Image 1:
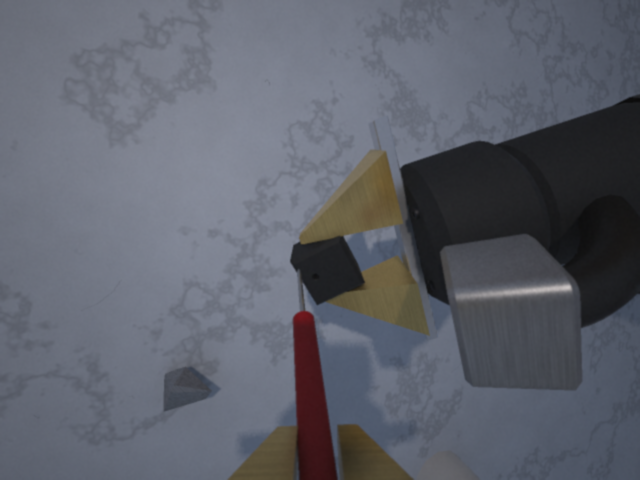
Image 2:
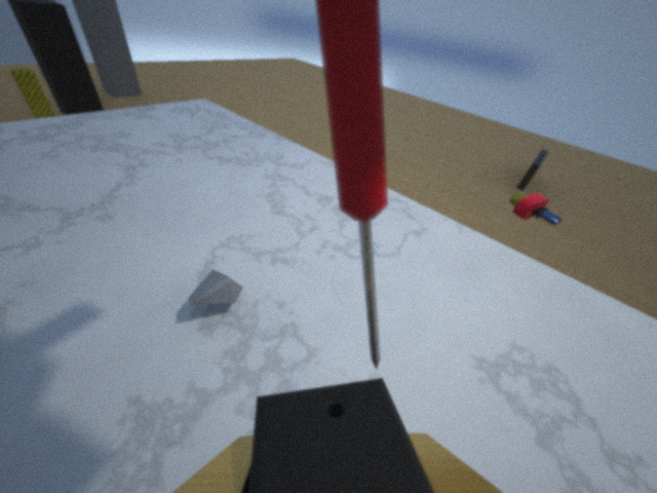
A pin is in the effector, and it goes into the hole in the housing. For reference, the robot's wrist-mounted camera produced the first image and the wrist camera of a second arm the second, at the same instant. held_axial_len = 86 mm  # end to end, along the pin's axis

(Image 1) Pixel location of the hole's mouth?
(315, 276)

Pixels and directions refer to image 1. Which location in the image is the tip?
(298, 269)

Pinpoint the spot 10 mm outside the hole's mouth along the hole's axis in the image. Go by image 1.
(315, 287)

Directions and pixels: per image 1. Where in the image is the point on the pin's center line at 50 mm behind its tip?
(307, 366)

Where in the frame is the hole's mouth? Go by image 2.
(335, 409)

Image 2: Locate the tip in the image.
(376, 368)

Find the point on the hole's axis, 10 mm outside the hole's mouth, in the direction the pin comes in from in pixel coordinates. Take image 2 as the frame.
(335, 365)

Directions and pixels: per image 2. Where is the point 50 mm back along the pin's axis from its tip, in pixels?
(351, 58)

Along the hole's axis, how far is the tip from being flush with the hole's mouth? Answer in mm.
4 mm

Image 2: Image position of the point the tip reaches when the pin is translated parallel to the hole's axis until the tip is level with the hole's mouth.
(375, 386)

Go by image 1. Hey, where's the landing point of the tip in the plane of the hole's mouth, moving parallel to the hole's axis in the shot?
(299, 264)

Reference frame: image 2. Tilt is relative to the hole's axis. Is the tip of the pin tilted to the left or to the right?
The tip is tilted to the right.

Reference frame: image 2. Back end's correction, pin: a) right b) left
a

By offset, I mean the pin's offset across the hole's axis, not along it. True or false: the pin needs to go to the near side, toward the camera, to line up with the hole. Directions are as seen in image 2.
True

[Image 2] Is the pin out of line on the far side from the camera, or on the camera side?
On the far side from the camera, 6 mm.

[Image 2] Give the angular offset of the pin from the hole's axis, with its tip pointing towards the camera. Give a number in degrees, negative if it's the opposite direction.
-4.4

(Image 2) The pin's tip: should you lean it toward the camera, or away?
toward

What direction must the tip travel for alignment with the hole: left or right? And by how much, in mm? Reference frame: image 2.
left, 7 mm

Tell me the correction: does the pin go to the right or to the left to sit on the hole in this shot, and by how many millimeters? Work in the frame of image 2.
To the left, 7 millimeters

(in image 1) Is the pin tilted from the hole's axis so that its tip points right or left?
left

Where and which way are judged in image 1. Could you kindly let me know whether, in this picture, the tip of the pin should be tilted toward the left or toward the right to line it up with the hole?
The tip should be tilted toward the right.
